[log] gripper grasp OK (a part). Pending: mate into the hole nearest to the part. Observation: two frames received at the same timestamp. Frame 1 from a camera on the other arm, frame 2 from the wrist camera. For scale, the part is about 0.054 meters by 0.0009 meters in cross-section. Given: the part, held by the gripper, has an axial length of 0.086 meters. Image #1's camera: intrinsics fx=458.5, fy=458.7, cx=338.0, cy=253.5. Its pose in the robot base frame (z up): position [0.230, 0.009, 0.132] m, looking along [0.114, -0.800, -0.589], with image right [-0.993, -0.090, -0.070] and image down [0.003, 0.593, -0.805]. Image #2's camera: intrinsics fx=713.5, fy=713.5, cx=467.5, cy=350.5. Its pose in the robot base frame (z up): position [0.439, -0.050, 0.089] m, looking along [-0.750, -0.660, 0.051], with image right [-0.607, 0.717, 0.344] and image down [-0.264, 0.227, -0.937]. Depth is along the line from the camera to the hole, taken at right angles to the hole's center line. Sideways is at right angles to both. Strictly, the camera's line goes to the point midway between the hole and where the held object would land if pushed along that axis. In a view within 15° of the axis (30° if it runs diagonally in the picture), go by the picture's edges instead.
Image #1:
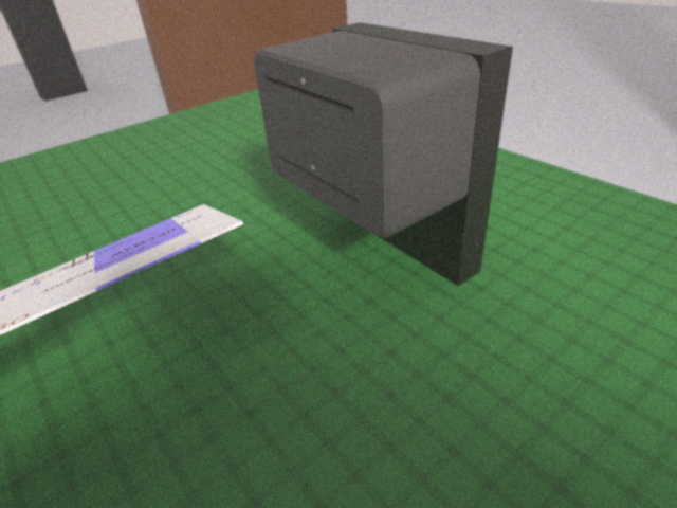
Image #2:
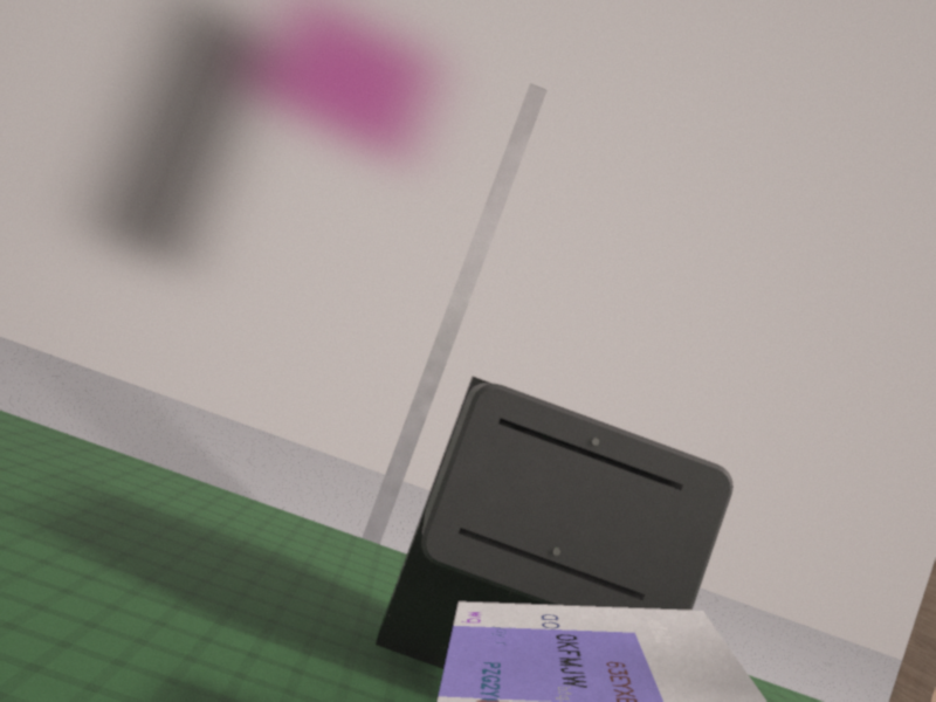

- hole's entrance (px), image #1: (313, 176)
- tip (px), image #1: (220, 212)
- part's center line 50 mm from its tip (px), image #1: (73, 277)
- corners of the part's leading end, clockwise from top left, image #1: (204, 204), (241, 220), (242, 223), (205, 206)
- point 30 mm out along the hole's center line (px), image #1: (245, 203)
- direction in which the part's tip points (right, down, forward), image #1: [0.83, -0.43, 0.35]
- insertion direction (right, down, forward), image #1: [0.79, -0.40, 0.46]
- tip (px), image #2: (579, 608)
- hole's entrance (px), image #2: (551, 564)
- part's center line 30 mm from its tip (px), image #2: (594, 669)
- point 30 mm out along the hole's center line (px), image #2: (571, 596)
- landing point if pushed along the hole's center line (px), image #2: (552, 562)
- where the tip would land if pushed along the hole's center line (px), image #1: (313, 175)
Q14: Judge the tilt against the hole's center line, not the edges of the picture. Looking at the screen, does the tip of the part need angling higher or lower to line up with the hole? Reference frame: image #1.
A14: Lower
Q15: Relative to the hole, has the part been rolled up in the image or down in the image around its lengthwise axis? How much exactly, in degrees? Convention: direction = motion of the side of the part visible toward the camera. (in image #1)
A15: up, 19°
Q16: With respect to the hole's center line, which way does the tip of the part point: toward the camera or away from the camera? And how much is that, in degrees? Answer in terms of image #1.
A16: toward, 6°
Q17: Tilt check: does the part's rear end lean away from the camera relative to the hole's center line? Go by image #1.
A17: yes
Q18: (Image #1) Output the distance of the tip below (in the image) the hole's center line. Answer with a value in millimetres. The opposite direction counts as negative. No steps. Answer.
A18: -0.3
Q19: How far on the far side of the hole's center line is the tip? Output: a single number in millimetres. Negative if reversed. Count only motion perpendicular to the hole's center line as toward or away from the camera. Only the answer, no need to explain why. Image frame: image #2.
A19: -0.3
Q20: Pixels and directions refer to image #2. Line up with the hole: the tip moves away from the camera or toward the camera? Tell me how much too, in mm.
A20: away, 0.3 mm
